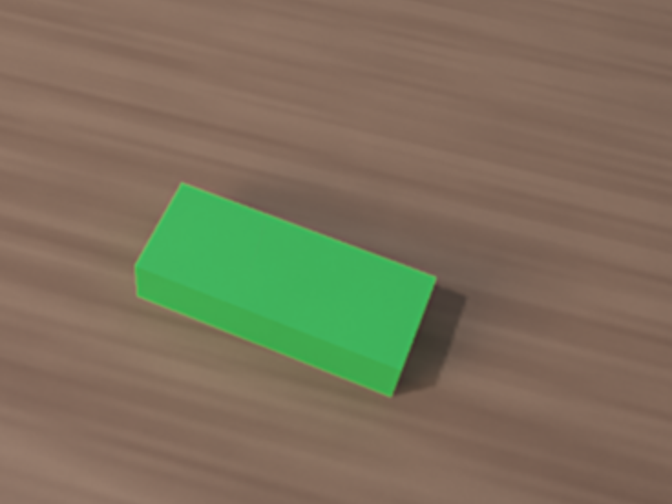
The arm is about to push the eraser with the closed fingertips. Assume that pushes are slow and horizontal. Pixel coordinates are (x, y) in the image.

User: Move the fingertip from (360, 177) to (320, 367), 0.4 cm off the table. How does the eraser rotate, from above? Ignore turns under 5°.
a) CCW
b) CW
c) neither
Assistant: b
